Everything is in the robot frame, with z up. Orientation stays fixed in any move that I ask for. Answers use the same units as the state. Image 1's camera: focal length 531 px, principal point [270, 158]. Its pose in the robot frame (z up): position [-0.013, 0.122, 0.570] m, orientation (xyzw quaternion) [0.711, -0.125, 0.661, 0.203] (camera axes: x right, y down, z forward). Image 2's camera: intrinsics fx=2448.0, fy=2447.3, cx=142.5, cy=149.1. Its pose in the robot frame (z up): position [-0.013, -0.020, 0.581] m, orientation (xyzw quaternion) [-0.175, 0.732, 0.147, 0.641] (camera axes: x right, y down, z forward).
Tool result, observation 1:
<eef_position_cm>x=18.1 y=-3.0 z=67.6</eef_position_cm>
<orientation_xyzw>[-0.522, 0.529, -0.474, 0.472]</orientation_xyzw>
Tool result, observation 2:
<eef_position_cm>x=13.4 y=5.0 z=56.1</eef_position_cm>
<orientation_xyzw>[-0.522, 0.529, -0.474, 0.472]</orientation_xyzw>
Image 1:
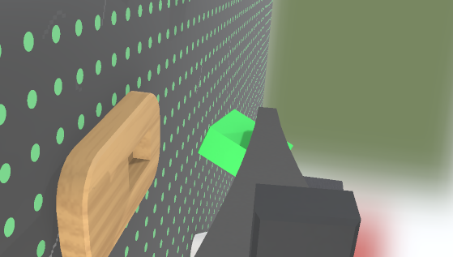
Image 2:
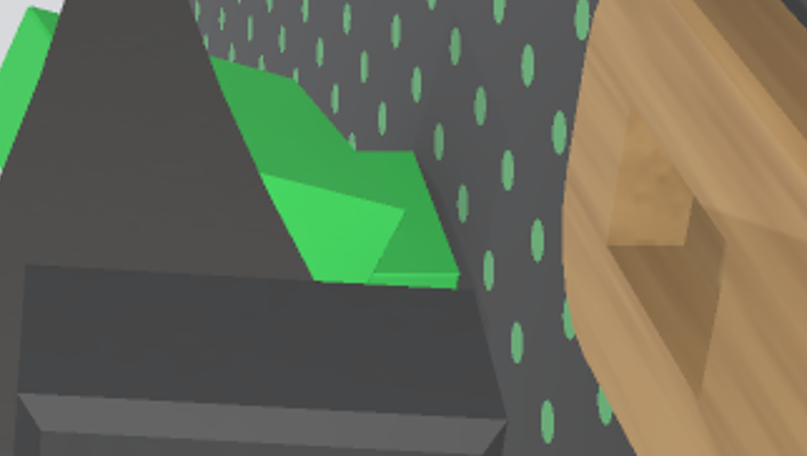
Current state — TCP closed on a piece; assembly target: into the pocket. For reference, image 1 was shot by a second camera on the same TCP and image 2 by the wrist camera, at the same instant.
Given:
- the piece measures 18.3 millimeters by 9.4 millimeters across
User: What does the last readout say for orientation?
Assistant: [-0.522, 0.529, -0.474, 0.472]

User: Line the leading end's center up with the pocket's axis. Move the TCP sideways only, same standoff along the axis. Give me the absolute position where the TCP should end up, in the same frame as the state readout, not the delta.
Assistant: x=11.9 y=4.5 z=56.1

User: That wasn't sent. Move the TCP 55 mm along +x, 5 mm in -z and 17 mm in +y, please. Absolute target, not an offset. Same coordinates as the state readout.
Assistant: x=18.9 y=6.7 z=55.6

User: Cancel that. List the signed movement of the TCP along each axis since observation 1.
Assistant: x=-4.7 y=8.0 z=-11.5
